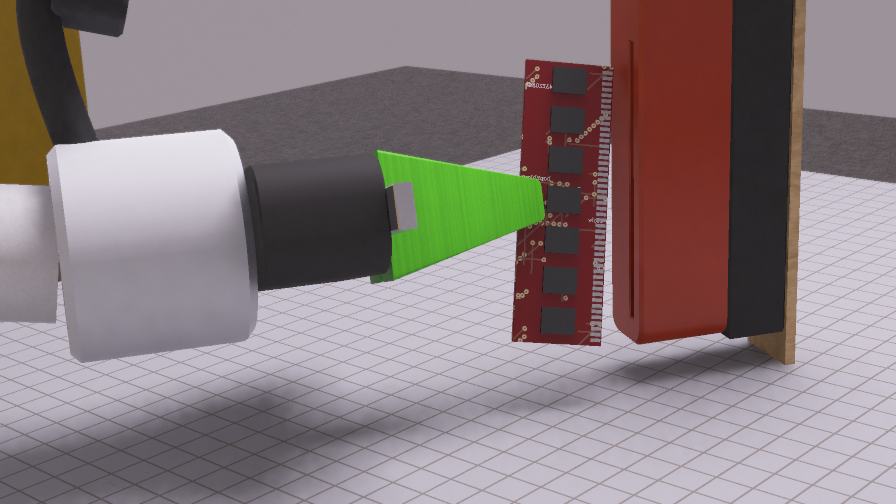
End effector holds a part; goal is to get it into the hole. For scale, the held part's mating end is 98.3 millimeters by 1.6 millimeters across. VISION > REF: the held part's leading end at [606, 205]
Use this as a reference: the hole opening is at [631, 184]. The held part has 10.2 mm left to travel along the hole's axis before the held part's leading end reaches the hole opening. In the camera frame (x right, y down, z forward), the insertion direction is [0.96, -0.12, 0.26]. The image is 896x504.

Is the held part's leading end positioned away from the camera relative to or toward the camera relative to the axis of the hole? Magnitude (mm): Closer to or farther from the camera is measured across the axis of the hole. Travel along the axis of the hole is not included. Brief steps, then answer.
Leading end at [606, 205], hole at [631, 184]
Gap along the axis ≈ 10.2 mm
Pushed straight in, it lands at [633, 202]
Its miss has a component of 0.2 px toward the camera
Scale that way ≈ 1.12 px/mm
Offset = 0.2 / 1.12 = 0.2 mm
=> toward, 0.2 mm

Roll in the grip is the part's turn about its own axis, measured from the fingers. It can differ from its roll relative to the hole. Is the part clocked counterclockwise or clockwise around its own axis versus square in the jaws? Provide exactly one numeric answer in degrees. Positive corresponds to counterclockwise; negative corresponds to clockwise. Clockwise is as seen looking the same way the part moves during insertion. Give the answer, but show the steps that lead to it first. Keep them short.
Across its leading end, its midline runs from [600, 338] to [612, 74]
Square in the fingers, that would run from [601, 338] to [612, 74]
So it's rolled about 0°
=> 0

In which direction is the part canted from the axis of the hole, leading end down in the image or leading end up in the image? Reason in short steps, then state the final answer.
Leading end at [606, 205]
20 mm back along its center line: [551, 202]
If it were straight, that would be at [553, 212]
The difference has a component of 10.3 px up in the image
At about 2.88 px/mm, that's 10.3 / 2.88 = 3.6 mm
Its rear end leans asin(3.6 / 20) = 10° that way, so its leading end points down in the image
=> down

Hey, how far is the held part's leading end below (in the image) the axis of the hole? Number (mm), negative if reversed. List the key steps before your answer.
Leading end at [606, 205], hole at [631, 184]
Gap along the axis ≈ 10.2 mm
Pushed straight in, it lands at [633, 202]
Its miss has a component of 18.9 px down in the image
Scale that way ≈ 2.84 px/mm
Offset = 18.9 / 2.84 = 6.7 mm
=> 6.7

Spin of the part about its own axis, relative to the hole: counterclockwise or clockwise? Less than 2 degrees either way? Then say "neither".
counterclockwise

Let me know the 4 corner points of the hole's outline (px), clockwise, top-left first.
[629, 44], [632, 46], [633, 316], [629, 313]

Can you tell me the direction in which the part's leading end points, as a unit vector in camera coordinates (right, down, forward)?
[0.98, 0.06, 0.18]
